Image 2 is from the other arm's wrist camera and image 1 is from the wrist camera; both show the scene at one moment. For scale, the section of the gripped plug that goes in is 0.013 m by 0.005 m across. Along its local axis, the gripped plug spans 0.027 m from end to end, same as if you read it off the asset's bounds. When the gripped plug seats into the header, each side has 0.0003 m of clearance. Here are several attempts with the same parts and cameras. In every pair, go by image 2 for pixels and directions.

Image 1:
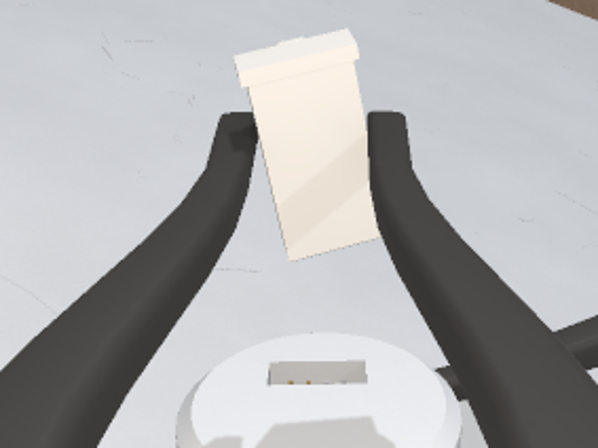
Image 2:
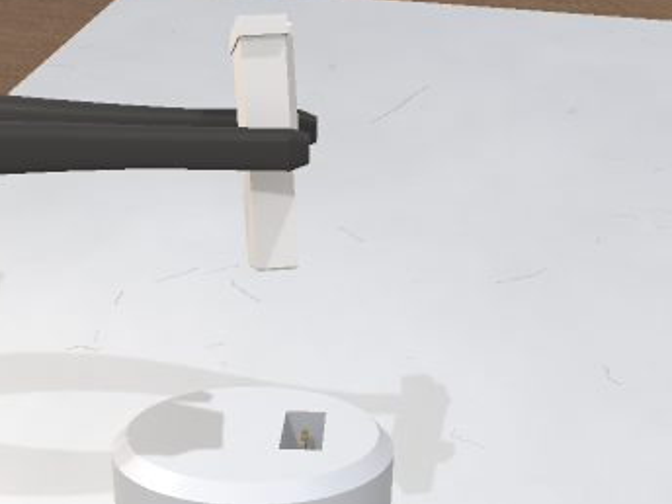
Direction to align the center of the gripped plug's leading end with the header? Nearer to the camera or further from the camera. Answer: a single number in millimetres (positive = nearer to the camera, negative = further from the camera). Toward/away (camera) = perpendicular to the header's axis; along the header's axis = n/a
-2
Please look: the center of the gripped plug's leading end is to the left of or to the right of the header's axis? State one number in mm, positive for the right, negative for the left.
-4
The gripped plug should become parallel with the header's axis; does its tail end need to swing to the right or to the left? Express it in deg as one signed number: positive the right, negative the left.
4
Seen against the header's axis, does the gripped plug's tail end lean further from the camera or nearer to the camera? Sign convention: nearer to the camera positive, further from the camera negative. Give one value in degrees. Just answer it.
-10
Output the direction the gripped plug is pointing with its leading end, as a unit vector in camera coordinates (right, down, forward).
[0.06, 0.96, 0.28]
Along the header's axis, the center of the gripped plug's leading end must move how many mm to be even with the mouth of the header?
23 mm

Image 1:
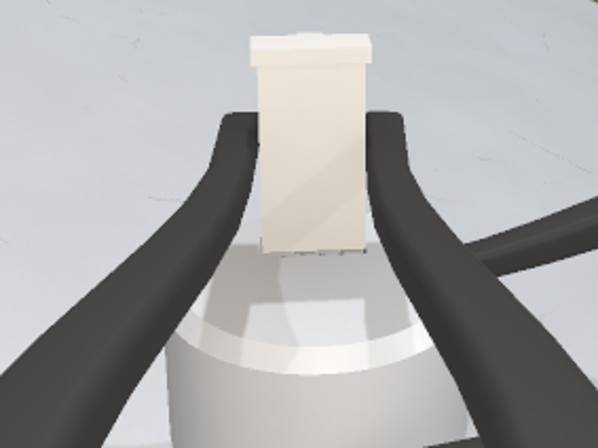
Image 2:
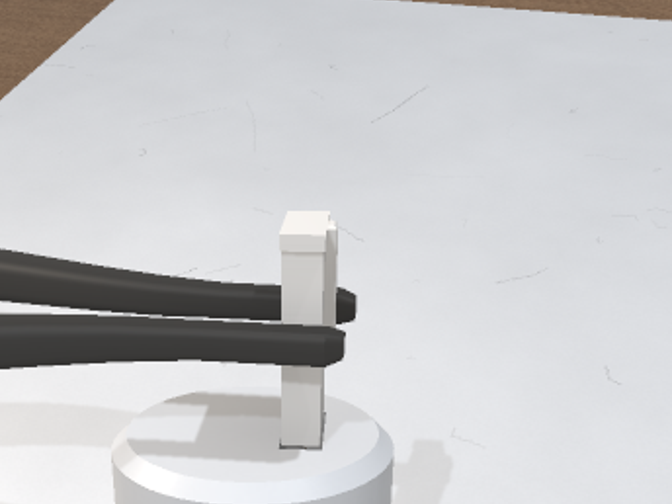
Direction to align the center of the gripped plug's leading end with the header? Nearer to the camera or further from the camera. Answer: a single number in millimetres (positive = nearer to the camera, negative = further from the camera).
0
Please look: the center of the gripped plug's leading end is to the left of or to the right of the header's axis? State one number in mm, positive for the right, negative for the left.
0
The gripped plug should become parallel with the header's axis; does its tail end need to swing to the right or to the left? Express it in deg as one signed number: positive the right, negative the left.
0
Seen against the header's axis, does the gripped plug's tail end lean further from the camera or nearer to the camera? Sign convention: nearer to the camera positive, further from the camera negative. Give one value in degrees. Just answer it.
0
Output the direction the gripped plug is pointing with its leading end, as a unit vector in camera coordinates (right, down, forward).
[-0.01, 0.89, 0.45]
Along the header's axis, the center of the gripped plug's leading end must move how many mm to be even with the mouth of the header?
0 mm

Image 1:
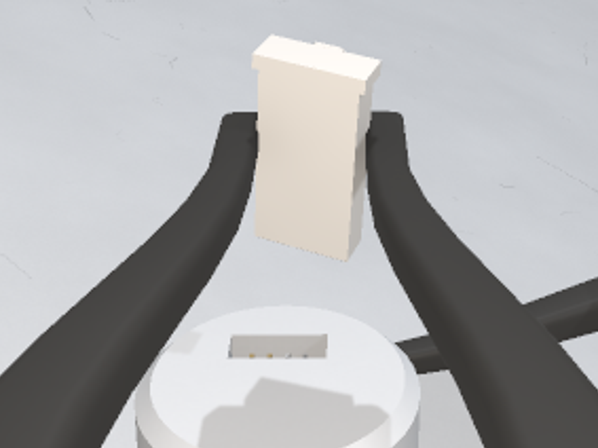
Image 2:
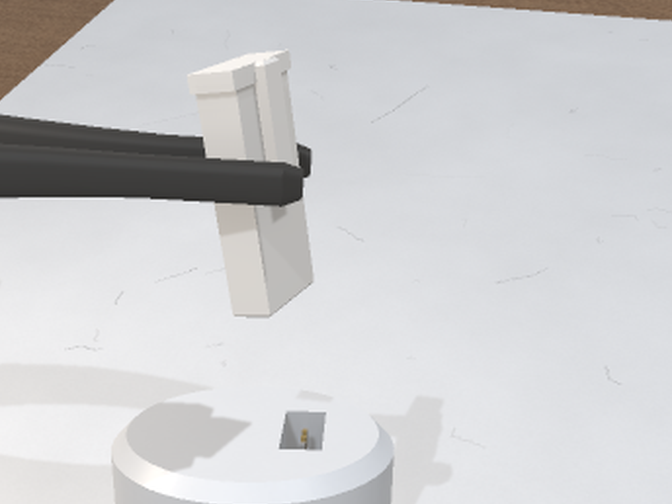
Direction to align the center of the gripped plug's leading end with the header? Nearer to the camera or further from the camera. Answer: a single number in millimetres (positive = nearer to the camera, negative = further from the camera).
-4
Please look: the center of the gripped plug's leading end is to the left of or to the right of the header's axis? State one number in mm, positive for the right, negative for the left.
-4
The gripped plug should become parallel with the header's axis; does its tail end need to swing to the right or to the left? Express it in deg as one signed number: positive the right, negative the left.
8
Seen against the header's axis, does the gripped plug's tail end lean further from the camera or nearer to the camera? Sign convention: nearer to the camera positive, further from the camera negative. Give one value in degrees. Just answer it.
2
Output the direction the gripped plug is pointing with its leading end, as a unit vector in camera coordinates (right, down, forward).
[0.13, 0.87, 0.48]
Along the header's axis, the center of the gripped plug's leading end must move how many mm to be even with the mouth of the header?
19 mm

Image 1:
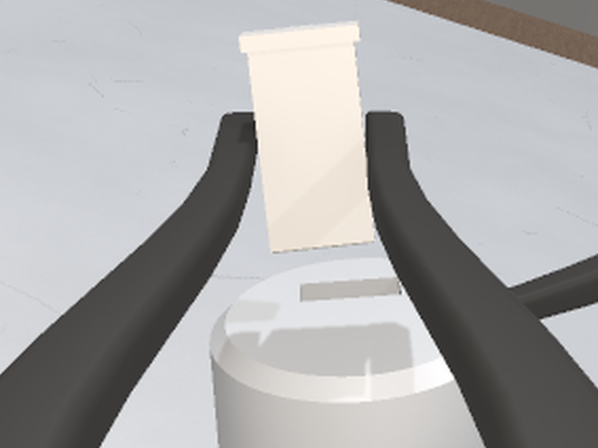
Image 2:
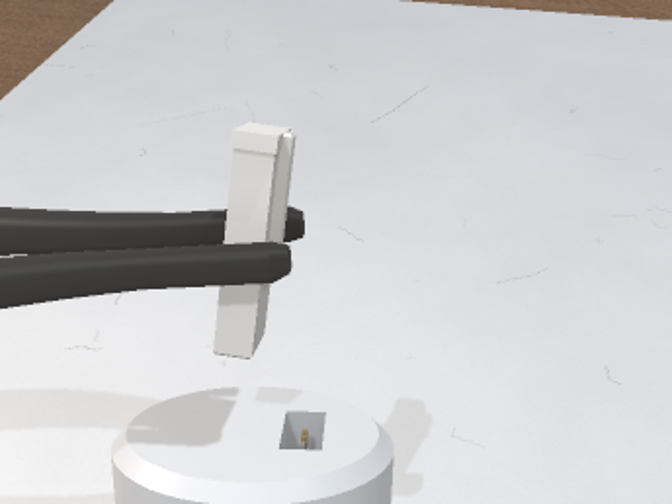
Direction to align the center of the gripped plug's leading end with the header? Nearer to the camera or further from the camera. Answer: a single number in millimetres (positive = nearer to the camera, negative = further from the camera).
4
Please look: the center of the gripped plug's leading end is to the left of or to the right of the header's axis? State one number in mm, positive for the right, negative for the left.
-9
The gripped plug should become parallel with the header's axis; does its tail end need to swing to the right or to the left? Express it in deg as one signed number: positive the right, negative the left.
-7
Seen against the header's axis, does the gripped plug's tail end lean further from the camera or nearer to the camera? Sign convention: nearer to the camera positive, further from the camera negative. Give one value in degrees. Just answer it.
-2
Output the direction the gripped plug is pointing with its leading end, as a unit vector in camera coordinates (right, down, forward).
[-0.13, 0.90, 0.41]
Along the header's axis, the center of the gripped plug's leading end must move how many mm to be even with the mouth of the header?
11 mm

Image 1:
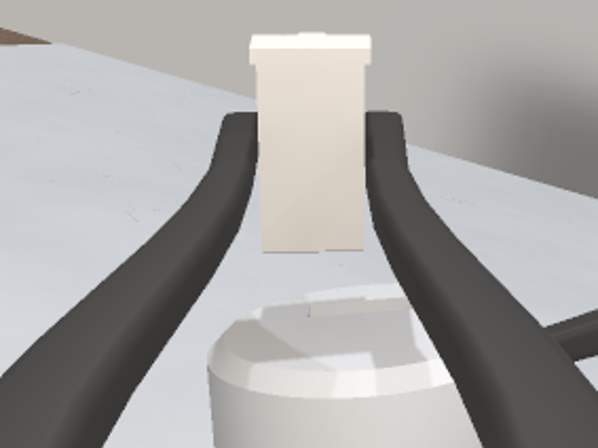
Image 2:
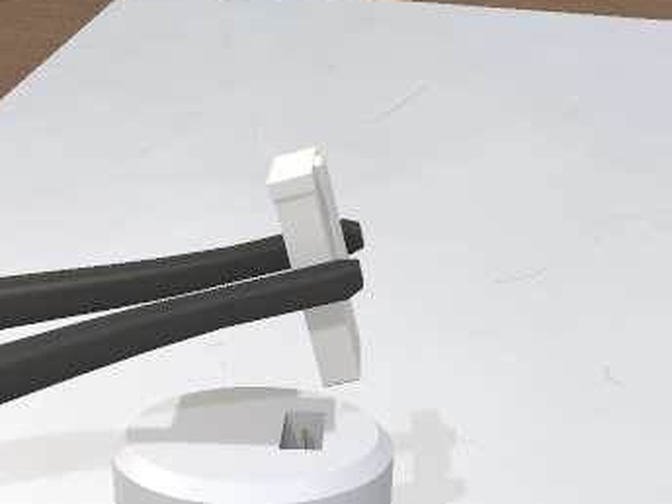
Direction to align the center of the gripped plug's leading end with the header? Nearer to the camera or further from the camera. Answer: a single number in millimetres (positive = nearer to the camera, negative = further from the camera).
6
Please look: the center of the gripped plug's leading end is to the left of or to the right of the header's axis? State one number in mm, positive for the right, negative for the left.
5
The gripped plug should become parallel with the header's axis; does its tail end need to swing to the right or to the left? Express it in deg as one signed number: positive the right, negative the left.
15
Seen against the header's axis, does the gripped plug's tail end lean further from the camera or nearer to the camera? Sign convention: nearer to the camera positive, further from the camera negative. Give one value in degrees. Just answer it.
4
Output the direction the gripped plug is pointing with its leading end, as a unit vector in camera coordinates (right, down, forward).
[0.25, 0.84, 0.49]
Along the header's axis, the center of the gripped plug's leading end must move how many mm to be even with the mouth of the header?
7 mm

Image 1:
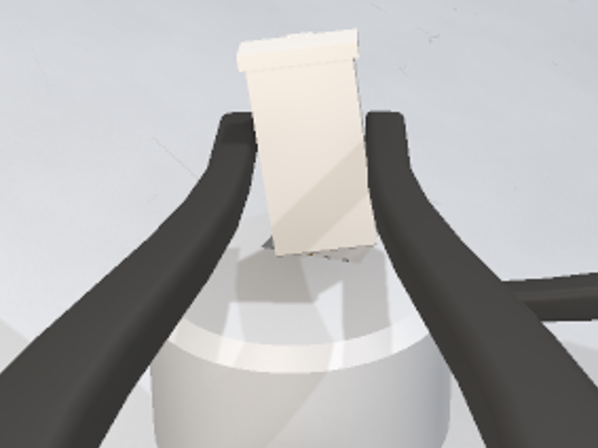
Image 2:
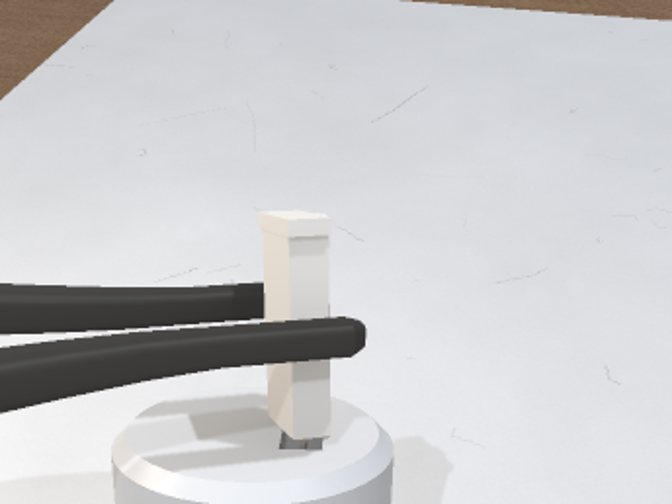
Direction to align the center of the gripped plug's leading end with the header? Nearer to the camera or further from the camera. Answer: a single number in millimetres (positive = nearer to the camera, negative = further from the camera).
-2
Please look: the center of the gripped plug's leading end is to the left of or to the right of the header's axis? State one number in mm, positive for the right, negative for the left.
-1
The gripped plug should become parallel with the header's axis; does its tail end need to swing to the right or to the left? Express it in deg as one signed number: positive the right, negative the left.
2
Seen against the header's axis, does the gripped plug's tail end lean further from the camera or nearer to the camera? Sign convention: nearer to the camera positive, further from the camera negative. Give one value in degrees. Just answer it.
-7
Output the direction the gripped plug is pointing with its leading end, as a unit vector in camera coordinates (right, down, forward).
[0.02, 0.94, 0.34]
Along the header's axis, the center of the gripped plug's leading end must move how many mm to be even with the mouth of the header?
1 mm
